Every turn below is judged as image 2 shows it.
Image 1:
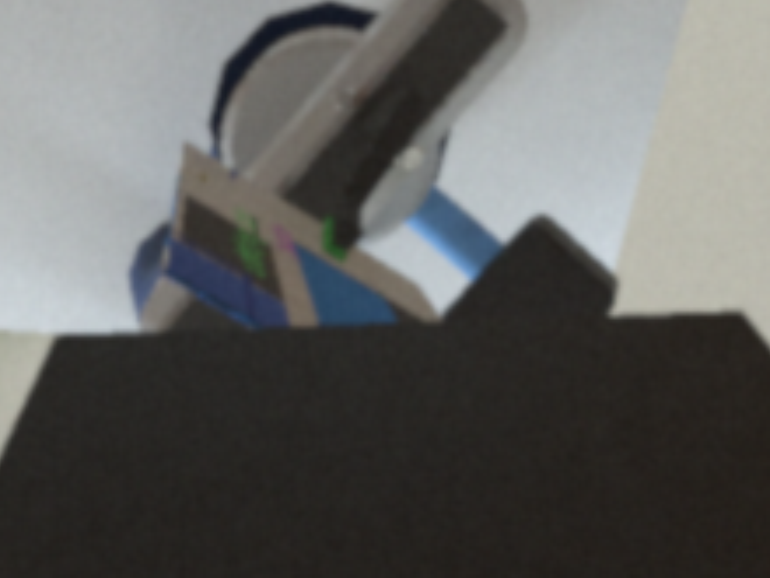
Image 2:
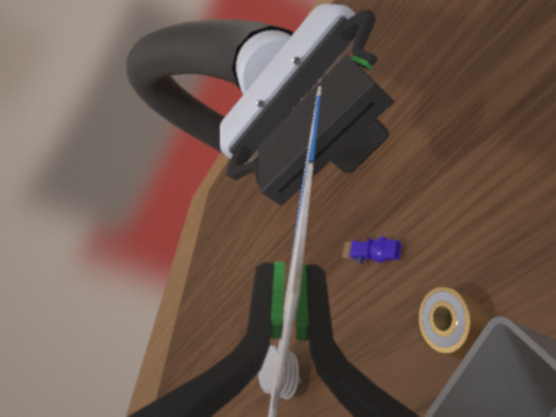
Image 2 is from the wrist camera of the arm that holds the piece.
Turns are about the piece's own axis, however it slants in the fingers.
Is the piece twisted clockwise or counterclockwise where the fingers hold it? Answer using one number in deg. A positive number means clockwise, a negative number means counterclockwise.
6
